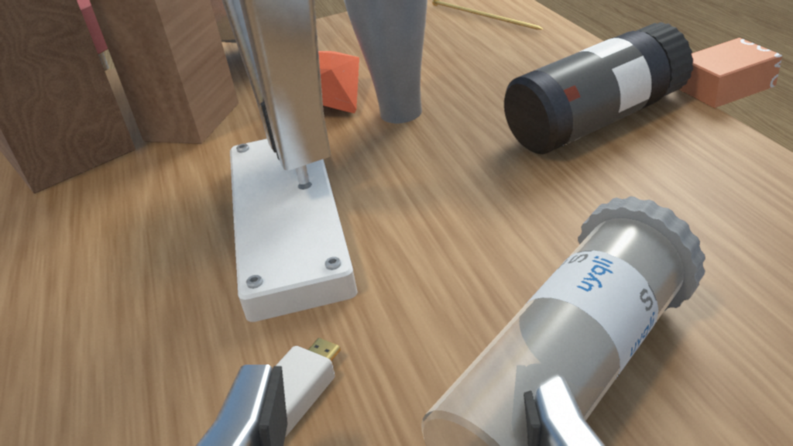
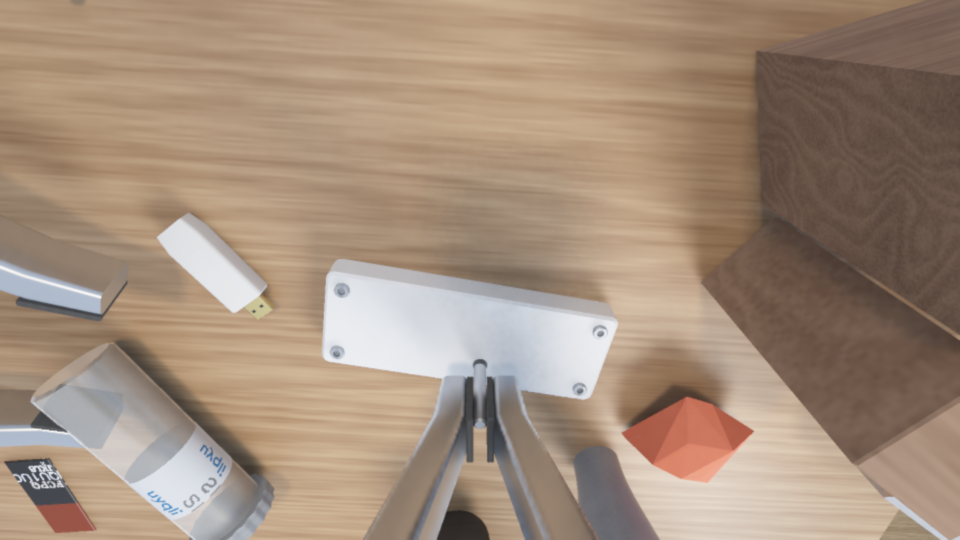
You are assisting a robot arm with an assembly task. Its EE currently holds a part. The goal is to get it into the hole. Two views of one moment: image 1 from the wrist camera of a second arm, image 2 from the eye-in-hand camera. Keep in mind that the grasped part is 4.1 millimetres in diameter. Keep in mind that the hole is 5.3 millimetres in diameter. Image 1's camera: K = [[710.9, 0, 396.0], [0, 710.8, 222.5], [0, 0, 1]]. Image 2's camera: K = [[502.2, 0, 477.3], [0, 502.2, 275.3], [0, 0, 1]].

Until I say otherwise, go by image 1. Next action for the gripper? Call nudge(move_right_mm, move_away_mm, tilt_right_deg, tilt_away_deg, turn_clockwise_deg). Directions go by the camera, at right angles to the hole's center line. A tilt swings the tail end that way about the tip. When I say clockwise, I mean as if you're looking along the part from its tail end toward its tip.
nudge(0.0, 0.1, 0, 0, 0)
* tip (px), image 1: (304, 182)
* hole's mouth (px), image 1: (304, 185)
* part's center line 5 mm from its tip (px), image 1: (301, 170)
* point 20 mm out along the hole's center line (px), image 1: (293, 137)
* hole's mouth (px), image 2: (480, 365)
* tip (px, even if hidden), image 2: (479, 367)
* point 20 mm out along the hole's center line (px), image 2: (480, 404)
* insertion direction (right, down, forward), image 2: [0.00, -0.46, 0.89]
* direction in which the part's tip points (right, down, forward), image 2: [0.00, -0.46, 0.89]
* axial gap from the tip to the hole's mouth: 1 mm
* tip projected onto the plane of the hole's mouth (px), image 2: (479, 365)
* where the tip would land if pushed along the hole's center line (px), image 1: (304, 185)
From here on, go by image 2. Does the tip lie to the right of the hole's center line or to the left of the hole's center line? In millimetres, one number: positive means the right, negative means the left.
0
